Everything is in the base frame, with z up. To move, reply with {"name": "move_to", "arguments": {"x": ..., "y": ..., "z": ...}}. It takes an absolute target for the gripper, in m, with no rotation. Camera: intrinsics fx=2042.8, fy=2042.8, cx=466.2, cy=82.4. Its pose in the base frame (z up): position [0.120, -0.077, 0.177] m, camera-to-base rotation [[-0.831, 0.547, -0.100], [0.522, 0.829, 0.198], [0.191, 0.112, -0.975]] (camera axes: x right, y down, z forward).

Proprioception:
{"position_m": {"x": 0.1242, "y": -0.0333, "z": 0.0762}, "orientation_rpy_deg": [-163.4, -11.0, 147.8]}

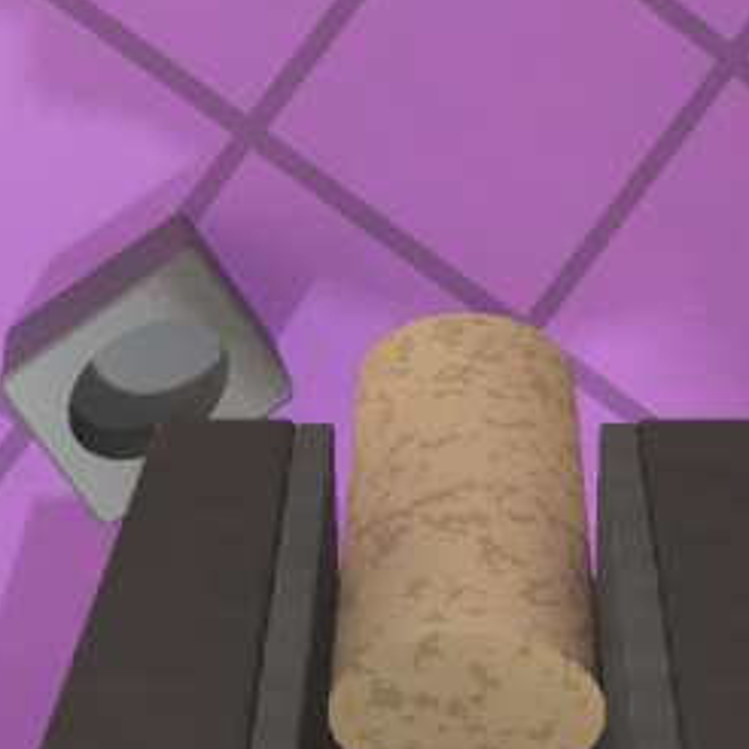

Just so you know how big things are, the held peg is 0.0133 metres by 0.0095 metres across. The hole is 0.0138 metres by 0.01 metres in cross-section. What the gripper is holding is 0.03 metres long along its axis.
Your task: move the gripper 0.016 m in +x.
{"name": "move_to", "arguments": {"x": 0.1402, "y": -0.0333, "z": 0.0762}}
